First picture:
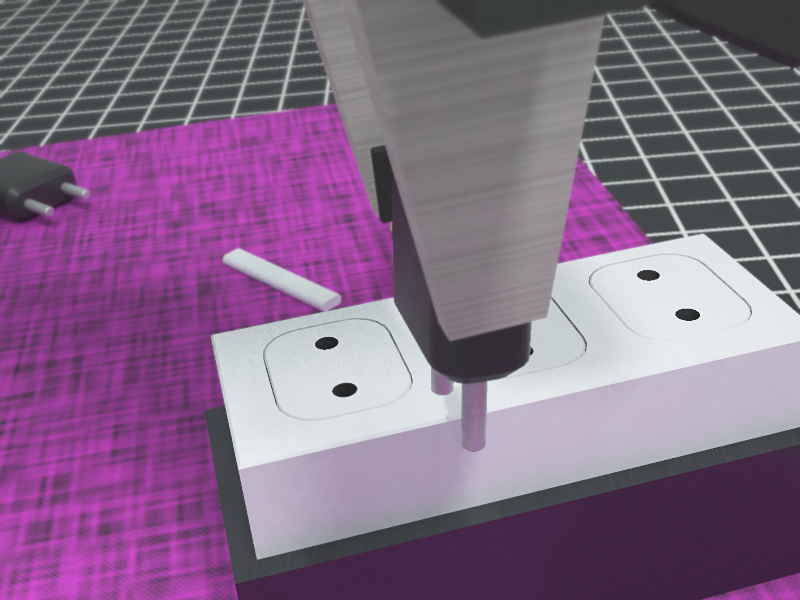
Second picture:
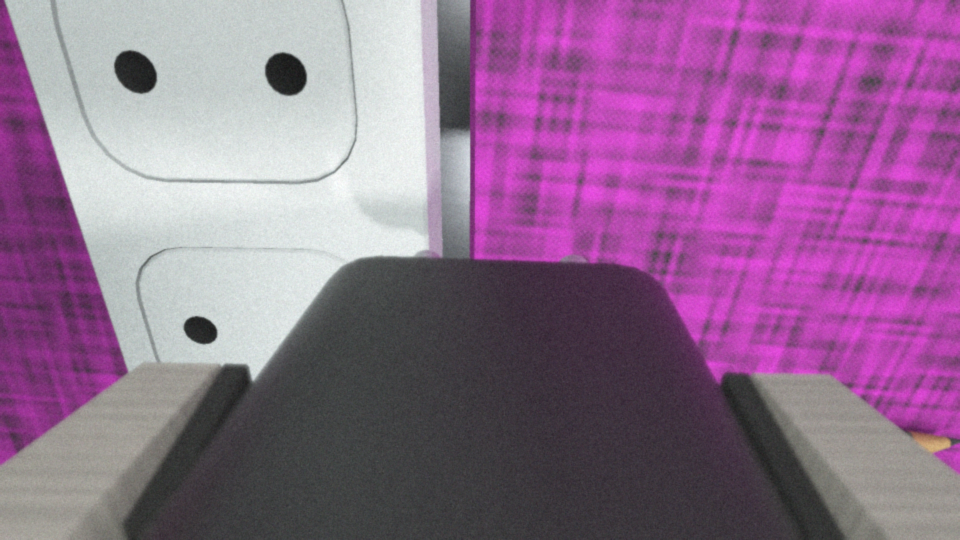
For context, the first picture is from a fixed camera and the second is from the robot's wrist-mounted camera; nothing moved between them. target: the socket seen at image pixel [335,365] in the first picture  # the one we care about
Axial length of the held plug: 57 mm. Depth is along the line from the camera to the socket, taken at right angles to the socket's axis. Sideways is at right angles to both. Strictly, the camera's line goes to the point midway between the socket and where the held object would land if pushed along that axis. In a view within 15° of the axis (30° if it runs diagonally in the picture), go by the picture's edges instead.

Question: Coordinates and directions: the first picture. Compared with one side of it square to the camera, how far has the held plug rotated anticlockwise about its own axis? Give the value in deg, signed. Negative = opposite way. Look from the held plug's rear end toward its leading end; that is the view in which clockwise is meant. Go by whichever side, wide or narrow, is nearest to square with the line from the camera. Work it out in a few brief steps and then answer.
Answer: Across its leading end, its midline runs from (446, 419) to (467, 415)
Square to the camera, that would run from (445, 417) to (468, 417)
So it's rolled about 18° anticlockwise
So: 18
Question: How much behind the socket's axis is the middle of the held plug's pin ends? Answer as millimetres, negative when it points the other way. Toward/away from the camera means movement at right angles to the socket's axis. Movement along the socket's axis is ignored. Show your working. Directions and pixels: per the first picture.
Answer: The first picture: leading end at (457, 417), socket at (335, 365)
The second picture: leading end at (499, 266), socket at (261, 331)
Let g be the gap along the axis, d the offset away from the first picture's camera, and s the offset to the right in the first picture
s ≈ 22.9 mm
In the first picture it looks -12.5 mm out along the axis: 0.83 g + 0.55 d - 0.03 s = -12.5
In the second picture it looks 21.2 mm across the axis (right is positive): -0.92 d - 0.4 s = 21.2
Solving: g = 7.6 mm, d = -33.0 mm
So: -33.0
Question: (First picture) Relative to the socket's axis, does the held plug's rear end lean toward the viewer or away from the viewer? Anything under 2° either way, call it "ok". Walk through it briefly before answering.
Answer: Leading end at (457, 417)
10 mm back along its center line: (457, 370)
If it were straight, that would be at (454, 372)
The difference has a component of 1.8 px away from the viewer
At about 3.2 px/mm, that's 1.8 / 3.2 = 0.6 mm
Its rear end leans asin(0.6 / 10) = 3° that way, so its leading end points toward the viewer
So: Away
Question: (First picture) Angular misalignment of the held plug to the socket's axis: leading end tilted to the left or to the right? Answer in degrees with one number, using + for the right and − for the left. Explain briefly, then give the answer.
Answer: Leading end at (457, 417)
10 mm back along its center line: (457, 370)
If it were straight, that would be at (454, 372)
The difference has a component of 3.9 px to the right
At about 5.56 px/mm, that's 3.9 / 5.56 = 0.7 mm
Its rear end leans asin(0.7 / 10) = 4° that way, so its leading end points to the left
So: -4
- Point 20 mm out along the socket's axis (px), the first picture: (324, 285)
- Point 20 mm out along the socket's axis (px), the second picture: (205, 419)
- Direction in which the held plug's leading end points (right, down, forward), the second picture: [0.05, -0.39, 0.92]
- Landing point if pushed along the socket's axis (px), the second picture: (498, 241)
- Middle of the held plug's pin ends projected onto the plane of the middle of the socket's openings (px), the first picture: (459, 451)
